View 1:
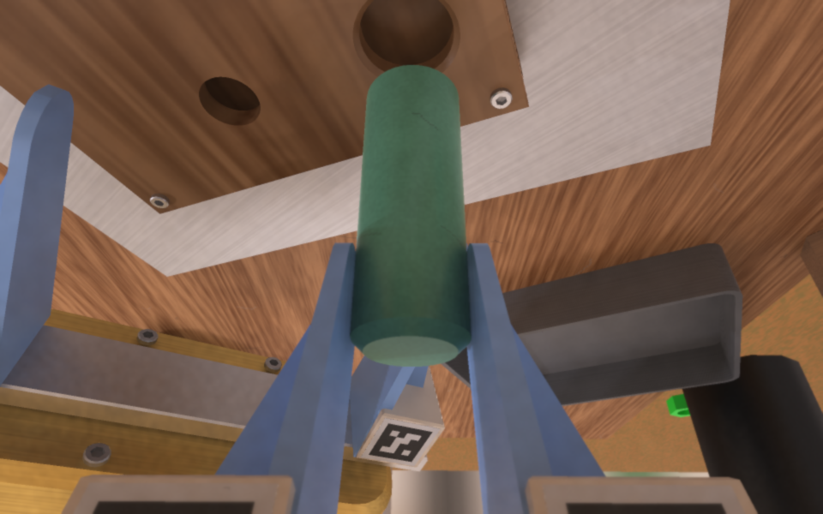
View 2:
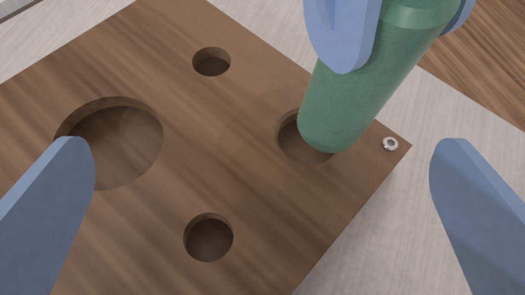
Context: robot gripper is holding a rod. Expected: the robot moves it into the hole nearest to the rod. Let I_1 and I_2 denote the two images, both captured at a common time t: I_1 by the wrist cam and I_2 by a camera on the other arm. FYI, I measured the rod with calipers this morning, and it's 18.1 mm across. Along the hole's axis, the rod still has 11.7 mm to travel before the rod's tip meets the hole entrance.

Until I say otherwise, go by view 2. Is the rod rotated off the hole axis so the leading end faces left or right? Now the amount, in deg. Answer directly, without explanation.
Left, 4 degrees
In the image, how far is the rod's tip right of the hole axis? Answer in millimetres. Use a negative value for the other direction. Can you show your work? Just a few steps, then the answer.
Leading end at (327, 126), hole at (308, 135)
Gap along the axis ≈ 11.7 mm
Pushed straight in, it lands at (320, 145)
Its miss has a component of 14.0 px right
Scale that way ≈ 3.22 px/mm
Offset = 14.0 / 3.22 = 4.3 mm
So: 4.3
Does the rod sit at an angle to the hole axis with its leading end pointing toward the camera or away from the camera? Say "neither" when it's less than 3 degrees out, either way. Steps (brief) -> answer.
If it were straight, the rod would be seen about 34° from end-on
It's seen about 30° from end-on
Its tail end leans 34 - 30 = 4° toward the camera, so its leading end points away from the camera
So: Away
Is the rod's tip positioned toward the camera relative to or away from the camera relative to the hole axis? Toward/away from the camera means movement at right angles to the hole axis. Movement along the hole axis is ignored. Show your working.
View 2: leading end at (327, 126), hole at (308, 135)
View 1: leading end at (412, 95), hole at (406, 39)
Let g be the gap along the axis, d the offset away from view 2's camera, and s the offset to the right in view 2
s ≈ 4.3 mm
In view 2 it looks 4.0 mm out along the axis: 0.52 g + 0.85 d - 0.03 s = 4.0
In view 1 it looks 10.1 mm out along the axis: 0.53 g - 0.6 d + 0.6 s = 10.1
Solving: g = 11.6 mm, d = -2.3 mm
So: Toward
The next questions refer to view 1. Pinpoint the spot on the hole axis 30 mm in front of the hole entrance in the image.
(404, 140)
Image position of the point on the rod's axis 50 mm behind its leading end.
(410, 333)
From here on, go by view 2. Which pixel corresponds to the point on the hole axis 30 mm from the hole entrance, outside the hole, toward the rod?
(327, 74)
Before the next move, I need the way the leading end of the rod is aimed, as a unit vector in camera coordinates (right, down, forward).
[-0.08, 0.39, 0.92]
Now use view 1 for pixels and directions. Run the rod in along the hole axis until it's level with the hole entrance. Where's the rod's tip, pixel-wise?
(413, 60)
